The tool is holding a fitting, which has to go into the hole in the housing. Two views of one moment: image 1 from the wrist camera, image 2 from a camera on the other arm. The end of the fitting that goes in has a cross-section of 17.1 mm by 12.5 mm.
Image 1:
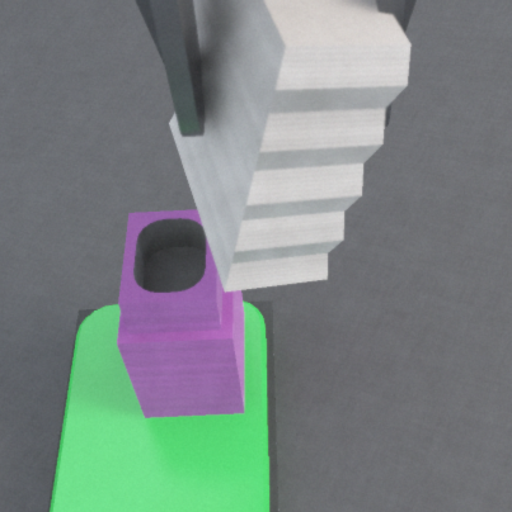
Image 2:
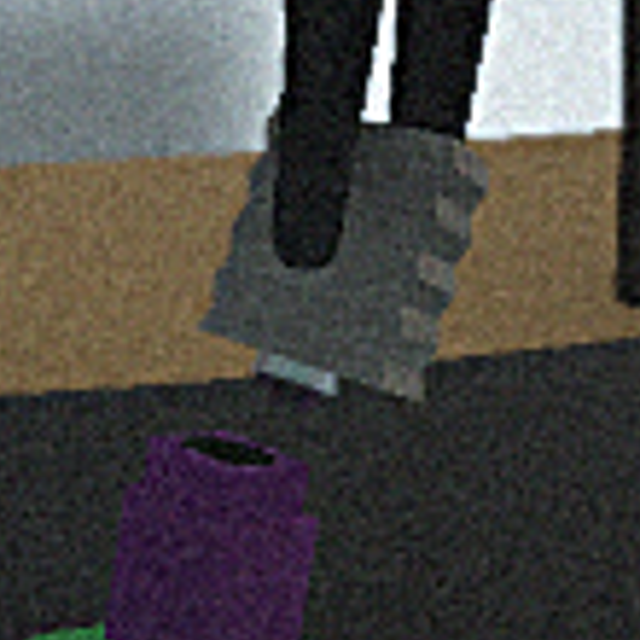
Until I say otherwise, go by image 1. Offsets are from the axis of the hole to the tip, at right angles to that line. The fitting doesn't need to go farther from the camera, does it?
Yes, it does.

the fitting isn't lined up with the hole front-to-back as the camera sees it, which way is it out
forward, toward the camera

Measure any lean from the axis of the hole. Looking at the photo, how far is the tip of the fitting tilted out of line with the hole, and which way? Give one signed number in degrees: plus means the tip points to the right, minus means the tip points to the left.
-14°

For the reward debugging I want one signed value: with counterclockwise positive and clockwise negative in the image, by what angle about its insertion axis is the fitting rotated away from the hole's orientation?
16°

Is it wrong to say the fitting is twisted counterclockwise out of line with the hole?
No

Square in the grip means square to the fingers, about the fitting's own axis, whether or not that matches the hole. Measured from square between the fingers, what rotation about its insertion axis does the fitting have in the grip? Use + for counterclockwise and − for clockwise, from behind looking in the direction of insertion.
16°

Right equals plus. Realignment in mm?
-12.0 mm

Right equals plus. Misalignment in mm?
12.0 mm

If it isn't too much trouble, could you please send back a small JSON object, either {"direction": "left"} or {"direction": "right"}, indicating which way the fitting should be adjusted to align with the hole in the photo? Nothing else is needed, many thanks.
{"direction": "left"}
